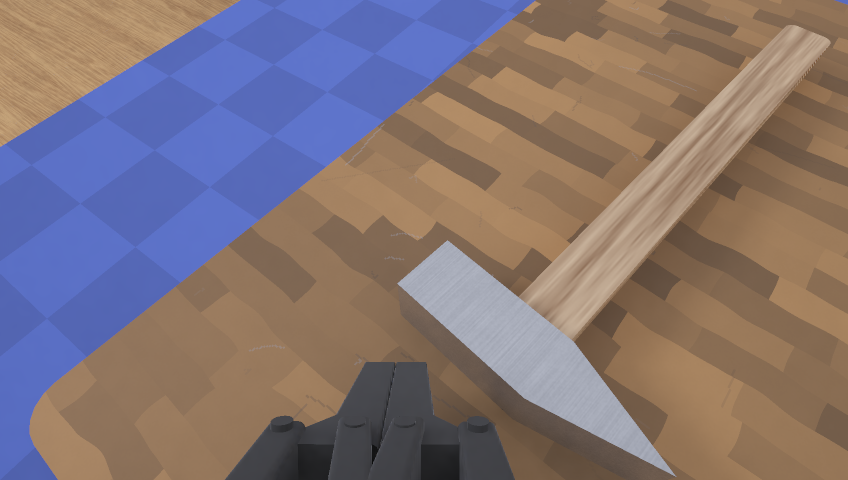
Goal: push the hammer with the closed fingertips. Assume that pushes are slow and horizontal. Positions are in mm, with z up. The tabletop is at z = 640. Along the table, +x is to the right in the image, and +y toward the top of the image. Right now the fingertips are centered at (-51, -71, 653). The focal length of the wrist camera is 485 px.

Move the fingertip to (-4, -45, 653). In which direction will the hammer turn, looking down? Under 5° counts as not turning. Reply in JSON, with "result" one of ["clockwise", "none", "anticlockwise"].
{"result": "none"}

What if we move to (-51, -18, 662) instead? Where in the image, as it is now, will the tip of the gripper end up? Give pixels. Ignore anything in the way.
(399, 230)

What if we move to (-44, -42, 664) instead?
(418, 289)

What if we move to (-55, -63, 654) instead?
(386, 363)

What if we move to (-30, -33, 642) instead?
(459, 296)
